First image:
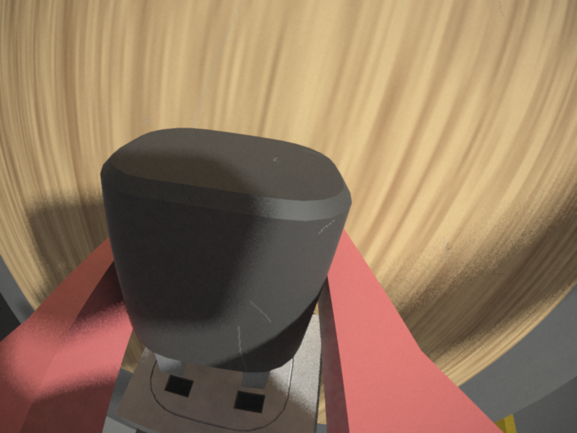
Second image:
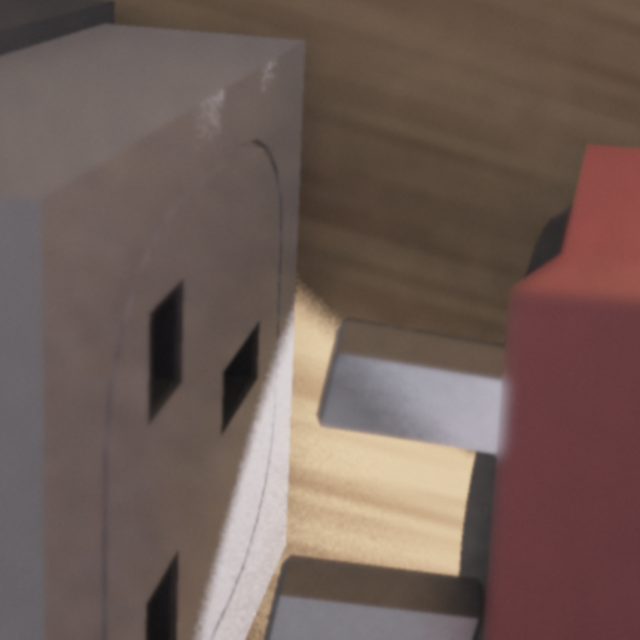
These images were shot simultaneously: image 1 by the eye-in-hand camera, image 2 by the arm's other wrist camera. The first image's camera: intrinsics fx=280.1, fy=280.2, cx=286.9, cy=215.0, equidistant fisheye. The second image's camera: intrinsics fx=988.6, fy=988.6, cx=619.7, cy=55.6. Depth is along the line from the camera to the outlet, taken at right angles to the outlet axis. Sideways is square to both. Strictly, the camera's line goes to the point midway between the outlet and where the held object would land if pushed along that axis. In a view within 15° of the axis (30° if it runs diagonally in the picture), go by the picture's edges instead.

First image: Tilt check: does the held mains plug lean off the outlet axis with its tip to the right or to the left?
left
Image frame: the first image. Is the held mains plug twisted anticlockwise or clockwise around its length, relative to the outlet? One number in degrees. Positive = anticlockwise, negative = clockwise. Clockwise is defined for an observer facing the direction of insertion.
+7
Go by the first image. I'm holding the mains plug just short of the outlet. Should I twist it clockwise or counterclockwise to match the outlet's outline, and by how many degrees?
Clockwise, 7 degrees.
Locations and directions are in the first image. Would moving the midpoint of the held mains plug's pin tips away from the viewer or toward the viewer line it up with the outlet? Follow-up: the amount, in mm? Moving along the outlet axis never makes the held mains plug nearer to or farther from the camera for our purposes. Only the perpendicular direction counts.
toward, 2.0 mm
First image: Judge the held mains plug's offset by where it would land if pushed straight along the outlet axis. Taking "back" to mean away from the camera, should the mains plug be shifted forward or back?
forward
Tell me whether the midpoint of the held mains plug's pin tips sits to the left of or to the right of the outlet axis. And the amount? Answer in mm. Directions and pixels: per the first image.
right, 1.5 mm
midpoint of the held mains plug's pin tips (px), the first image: (218, 348)
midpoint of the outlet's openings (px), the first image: (220, 367)
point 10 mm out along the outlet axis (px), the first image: (214, 352)
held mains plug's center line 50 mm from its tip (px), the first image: (226, 190)
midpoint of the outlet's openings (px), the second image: (211, 420)
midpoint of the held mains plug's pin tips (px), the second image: (319, 411)
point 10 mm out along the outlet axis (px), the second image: (334, 427)
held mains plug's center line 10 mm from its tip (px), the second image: (435, 429)
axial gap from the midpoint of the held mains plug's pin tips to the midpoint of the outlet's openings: 8.1 mm
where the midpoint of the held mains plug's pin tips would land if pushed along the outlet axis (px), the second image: (221, 405)
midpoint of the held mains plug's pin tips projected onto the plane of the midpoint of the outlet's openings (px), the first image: (222, 360)
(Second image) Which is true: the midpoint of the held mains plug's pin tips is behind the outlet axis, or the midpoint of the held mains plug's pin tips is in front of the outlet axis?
behind
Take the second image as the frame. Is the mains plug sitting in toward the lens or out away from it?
out
